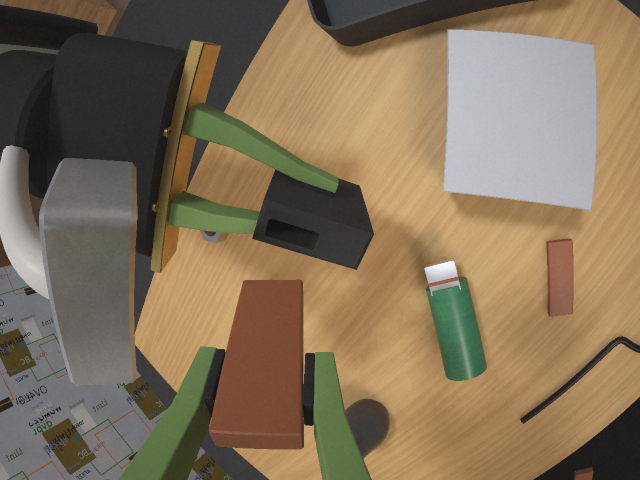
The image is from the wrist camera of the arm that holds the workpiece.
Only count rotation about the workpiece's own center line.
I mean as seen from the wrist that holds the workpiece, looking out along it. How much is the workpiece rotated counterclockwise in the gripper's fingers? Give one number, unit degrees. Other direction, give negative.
0
